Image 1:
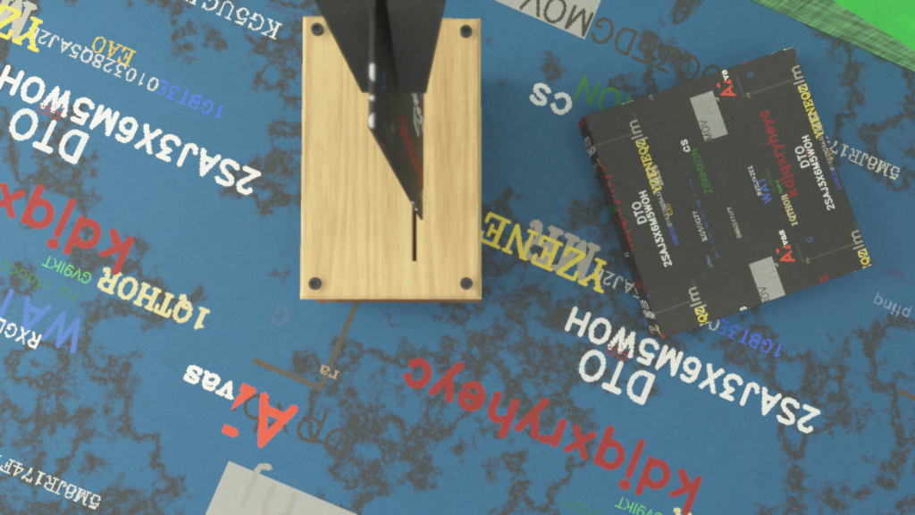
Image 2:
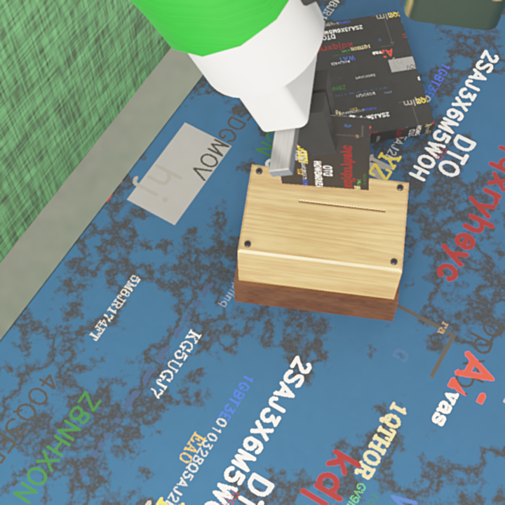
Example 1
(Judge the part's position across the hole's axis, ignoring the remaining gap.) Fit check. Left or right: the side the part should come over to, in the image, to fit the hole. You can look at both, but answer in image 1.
Left
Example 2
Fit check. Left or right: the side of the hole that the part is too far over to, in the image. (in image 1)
Right
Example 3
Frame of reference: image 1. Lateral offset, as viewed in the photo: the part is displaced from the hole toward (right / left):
Right
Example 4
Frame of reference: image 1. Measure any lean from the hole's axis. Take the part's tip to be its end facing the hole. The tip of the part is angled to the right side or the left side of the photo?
It is angled to the right side.
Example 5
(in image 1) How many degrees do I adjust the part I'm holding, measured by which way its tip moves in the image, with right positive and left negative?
-4°
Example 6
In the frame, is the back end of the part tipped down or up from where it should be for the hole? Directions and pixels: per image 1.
up
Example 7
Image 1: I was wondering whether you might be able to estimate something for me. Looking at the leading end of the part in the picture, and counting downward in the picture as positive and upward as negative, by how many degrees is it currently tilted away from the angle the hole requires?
+5°
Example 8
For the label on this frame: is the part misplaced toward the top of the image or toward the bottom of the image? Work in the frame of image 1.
Top
